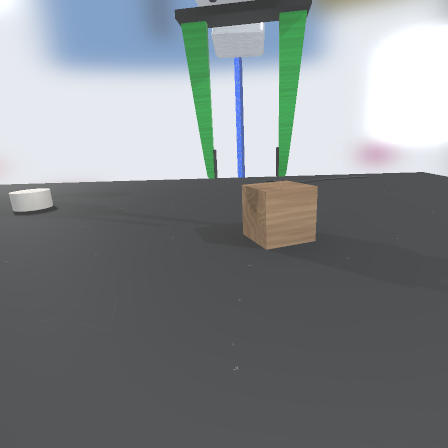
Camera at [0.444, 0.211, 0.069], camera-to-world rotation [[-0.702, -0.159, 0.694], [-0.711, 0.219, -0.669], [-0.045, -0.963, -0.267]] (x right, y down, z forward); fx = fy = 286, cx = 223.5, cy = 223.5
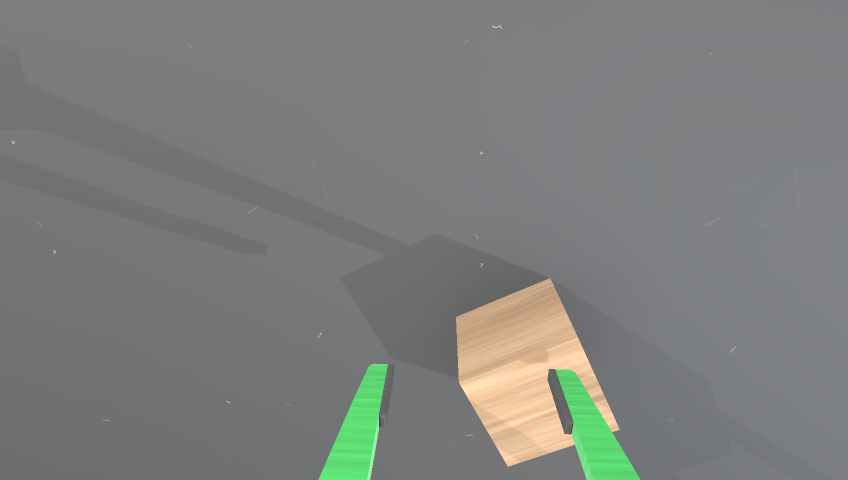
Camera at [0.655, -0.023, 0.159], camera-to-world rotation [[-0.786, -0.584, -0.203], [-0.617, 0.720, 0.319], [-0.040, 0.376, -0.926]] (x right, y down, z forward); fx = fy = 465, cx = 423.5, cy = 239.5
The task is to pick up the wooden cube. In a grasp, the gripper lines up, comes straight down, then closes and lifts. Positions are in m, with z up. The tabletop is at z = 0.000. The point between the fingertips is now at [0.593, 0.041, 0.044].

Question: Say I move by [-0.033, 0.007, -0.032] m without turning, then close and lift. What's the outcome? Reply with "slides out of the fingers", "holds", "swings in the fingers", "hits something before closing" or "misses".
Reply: hits something before closing

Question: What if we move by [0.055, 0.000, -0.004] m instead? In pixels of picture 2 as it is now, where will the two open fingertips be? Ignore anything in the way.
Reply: [242, 258] and [402, 261]

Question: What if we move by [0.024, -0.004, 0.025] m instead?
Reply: [312, 371] and [504, 377]
